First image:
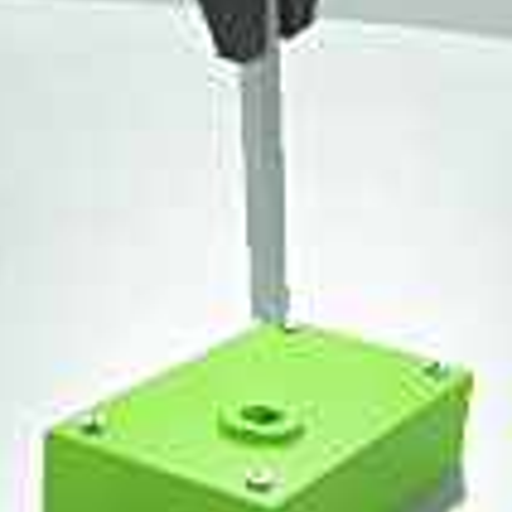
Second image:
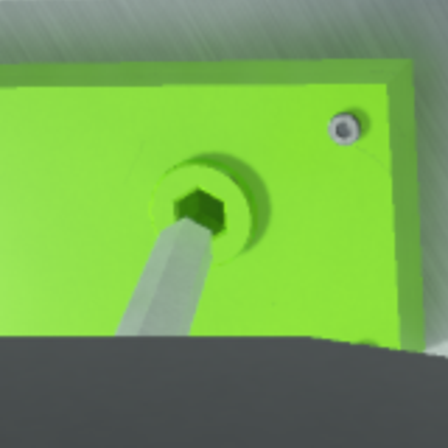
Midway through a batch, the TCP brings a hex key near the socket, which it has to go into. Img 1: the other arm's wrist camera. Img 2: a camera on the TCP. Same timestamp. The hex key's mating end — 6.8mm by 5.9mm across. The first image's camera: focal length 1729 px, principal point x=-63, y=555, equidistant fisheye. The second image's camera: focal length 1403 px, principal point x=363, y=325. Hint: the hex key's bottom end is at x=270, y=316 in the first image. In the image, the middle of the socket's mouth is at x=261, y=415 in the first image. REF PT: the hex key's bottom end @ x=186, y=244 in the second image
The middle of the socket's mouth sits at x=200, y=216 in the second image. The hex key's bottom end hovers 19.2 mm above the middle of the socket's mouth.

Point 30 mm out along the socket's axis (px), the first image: x=278, y=239
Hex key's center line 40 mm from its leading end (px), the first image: x=259, y=79
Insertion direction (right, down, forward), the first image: [-0.01, 0.88, 0.47]
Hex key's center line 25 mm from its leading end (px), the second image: x=157, y=322
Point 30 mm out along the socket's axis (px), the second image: x=111, y=295
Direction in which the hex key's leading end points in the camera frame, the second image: [0.00, -0.37, 0.93]
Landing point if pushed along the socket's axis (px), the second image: x=237, y=197
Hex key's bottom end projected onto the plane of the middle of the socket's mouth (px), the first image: x=259, y=429
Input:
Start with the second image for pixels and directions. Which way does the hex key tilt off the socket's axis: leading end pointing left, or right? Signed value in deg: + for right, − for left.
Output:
-13
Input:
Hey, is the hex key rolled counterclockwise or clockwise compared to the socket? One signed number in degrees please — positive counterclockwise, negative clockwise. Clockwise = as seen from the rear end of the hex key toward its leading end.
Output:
-3
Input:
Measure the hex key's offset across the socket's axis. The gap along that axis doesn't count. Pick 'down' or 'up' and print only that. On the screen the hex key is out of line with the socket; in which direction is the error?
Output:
up
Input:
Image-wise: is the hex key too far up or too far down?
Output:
Too far up
